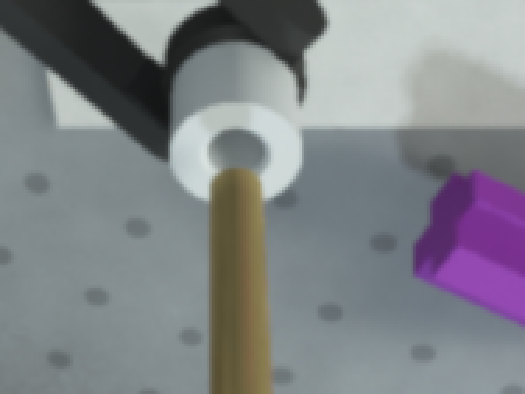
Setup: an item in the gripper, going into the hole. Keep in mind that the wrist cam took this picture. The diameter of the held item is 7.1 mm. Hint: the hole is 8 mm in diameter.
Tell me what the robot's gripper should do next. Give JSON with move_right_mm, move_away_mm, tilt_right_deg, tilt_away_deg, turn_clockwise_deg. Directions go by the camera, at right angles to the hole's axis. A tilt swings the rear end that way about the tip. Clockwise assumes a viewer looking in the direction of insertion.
{"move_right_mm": 0.0, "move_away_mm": -0.4, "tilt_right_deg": 0, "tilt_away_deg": -1, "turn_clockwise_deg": 0}

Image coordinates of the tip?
(236, 188)

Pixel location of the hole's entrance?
(235, 155)

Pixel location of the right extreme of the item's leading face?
(263, 187)

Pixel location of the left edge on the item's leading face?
(209, 188)

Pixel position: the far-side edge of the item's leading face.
(236, 208)

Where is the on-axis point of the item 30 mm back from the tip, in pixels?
(240, 361)

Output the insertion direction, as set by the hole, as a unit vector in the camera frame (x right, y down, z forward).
[0.00, -0.62, 0.78]

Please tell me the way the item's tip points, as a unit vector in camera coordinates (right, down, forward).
[-0.01, -0.63, 0.78]

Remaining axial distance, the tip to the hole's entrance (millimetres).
6 mm

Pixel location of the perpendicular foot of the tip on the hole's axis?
(236, 185)

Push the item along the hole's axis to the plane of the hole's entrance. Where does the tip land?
(235, 158)

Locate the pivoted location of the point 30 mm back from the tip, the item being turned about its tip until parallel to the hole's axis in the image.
(239, 360)

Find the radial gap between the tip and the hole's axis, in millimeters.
0 mm
